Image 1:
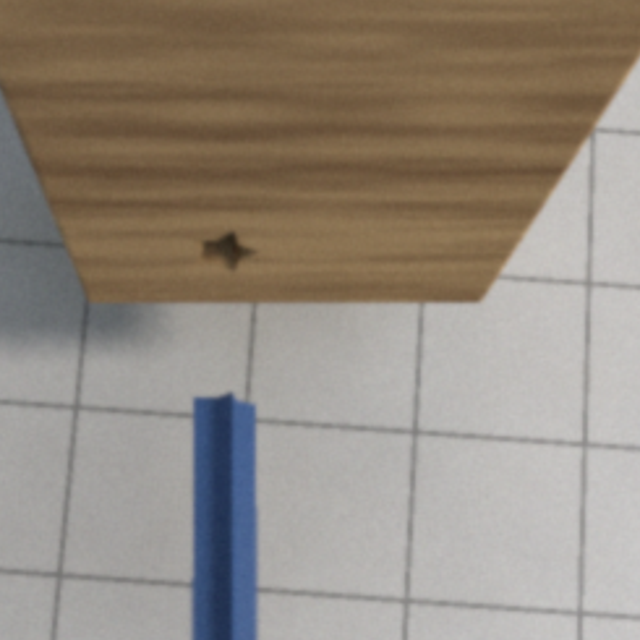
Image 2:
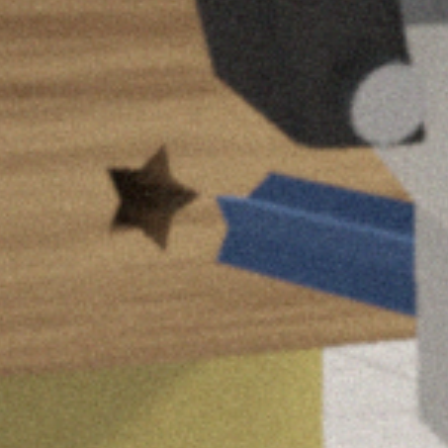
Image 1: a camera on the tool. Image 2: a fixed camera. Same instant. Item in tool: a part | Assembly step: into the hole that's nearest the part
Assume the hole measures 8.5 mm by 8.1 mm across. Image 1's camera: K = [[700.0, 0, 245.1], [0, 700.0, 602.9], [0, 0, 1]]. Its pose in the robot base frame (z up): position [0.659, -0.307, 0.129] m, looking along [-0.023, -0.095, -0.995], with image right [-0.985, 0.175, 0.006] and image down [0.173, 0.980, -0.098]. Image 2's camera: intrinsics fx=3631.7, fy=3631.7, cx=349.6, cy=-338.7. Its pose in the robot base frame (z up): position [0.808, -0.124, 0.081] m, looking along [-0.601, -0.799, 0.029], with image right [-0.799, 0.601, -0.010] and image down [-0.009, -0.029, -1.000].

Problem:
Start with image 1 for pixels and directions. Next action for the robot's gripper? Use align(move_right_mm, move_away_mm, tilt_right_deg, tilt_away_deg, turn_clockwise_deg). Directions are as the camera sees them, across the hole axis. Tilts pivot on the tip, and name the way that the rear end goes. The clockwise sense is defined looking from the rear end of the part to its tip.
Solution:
align(0.1, 0.0, 0, 0, 0)
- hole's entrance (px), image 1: (222, 252)
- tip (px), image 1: (222, 404)
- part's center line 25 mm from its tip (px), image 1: (222, 614)
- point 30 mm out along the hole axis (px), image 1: (223, 494)
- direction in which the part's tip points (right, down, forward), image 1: [0.00, -1.00, 0.10]
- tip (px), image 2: (255, 225)
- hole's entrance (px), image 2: (148, 198)
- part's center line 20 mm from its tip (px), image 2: (384, 258)
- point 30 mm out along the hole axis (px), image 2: (324, 242)
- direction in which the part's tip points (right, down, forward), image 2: [-0.46, 0.03, 0.89]
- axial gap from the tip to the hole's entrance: 19.1 mm
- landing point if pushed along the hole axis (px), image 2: (147, 198)
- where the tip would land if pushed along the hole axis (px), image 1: (221, 252)
